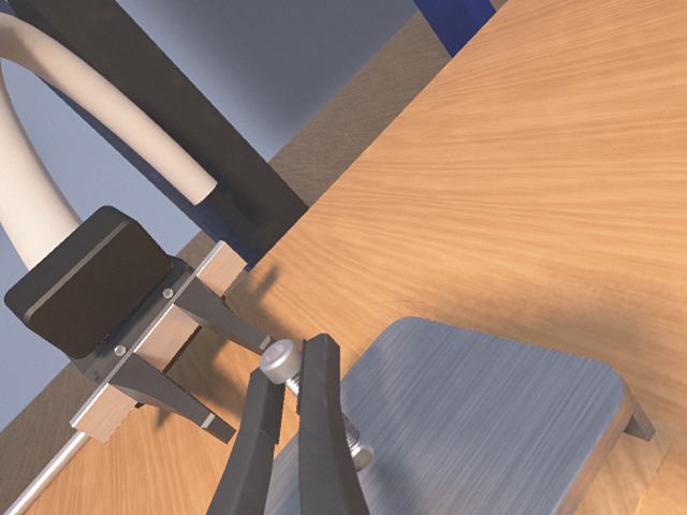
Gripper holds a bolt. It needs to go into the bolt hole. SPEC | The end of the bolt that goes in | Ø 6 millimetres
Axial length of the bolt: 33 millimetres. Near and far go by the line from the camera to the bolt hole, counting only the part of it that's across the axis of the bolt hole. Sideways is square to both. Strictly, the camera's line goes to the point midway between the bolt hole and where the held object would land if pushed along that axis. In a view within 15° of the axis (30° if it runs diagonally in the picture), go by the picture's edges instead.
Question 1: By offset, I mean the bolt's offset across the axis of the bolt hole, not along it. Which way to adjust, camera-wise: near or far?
Far.

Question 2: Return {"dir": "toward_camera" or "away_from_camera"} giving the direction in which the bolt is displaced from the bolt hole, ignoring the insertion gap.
{"dir": "toward_camera"}

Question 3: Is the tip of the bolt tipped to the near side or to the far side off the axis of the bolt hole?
far side

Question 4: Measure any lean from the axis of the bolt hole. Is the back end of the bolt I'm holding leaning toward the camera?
Yes.

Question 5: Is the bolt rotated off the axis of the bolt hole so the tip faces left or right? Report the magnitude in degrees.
left, 3°

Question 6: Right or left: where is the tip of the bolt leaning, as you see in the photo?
left

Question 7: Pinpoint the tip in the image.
(352, 441)

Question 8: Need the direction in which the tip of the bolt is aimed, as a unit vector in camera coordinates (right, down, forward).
[0.54, 0.75, 0.39]

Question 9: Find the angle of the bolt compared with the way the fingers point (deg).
95°

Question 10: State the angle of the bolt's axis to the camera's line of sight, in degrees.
51°

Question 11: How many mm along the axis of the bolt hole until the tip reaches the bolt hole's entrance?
6.0 mm

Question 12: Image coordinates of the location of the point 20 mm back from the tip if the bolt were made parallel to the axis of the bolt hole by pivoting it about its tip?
(302, 390)

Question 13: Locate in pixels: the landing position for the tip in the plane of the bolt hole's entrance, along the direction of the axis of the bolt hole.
(365, 455)
